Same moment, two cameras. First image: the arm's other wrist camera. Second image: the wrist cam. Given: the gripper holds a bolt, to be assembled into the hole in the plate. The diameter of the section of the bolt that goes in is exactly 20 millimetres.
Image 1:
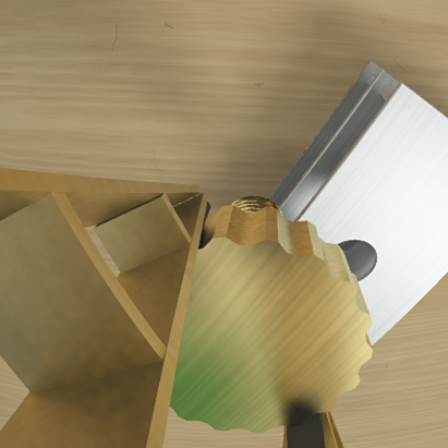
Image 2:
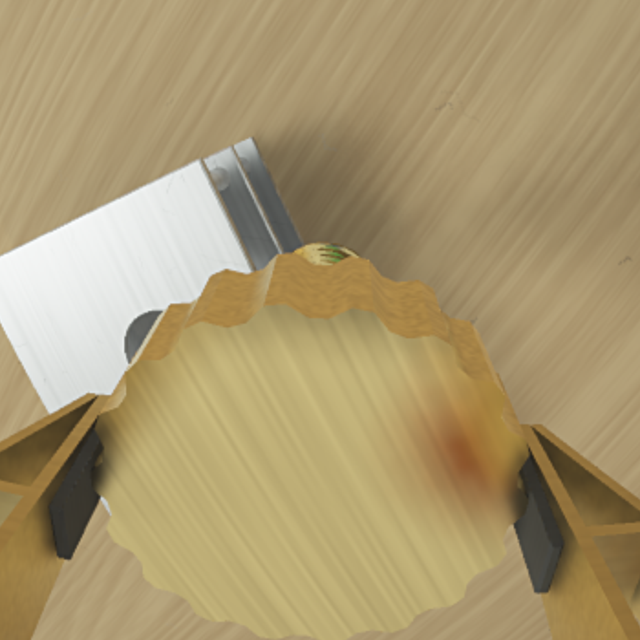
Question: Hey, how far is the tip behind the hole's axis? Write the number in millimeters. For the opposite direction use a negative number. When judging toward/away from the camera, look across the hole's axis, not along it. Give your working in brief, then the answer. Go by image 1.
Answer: Image 1: tip at [254, 223], hole at [349, 262]
Image 2: tip at [323, 289], hole at [167, 354]
Let g be the gap along the axis, d the offset away from image 1's camera, and s the offset to the right in image 1
s ≈ -28.4 mm
In image 1 it looks -21.5 mm out along the axis: 0.65 g + 0.76 d + 0.11 s = -21.5
In image 2 it looks 12.2 mm across the axis (right is positive): -0.91 d + 0.42 s = 12.2
Solving: g = 2.7 mm, d = -26.5 mm
So: -26.5
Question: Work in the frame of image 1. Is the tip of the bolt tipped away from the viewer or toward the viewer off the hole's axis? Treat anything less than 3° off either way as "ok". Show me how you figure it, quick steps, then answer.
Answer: Tip at [254, 223]
50 mm back along its center line: [245, 313]
If it were straight, that would be at [258, 342]
The difference has a component of 28.4 px toward the viewer
At about 3.19 px/mm, that's 28.4 / 3.19 = 8.9 mm
Its rear end leans asin(8.9 / 50) = 10° that way, so its tip points away from the viewer
So: Away
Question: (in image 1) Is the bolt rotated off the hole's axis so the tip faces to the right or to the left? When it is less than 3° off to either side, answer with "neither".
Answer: neither
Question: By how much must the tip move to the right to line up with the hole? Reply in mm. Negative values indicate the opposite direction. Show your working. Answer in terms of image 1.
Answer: Tip at [254, 223], hole at [349, 262]
Gap along the axis ≈ 2.6 mm
Pushed straight in, it lands at [253, 218]
Its miss has a component of 84.8 px to the left
Scale that way ≈ 2.99 px/mm
Offset = 84.8 / 2.99 = 28.4 mm
So: 28.4
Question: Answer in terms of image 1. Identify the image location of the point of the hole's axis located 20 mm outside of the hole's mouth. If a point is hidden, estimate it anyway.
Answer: [362, 300]
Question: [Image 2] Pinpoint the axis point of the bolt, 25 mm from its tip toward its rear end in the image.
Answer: [319, 349]
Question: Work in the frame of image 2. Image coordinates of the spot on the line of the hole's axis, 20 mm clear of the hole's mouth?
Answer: [125, 395]
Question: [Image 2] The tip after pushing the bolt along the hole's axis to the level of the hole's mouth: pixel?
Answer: [326, 285]
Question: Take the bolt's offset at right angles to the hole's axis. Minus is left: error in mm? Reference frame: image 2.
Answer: 34.2 mm
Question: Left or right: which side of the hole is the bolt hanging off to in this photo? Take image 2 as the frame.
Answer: right
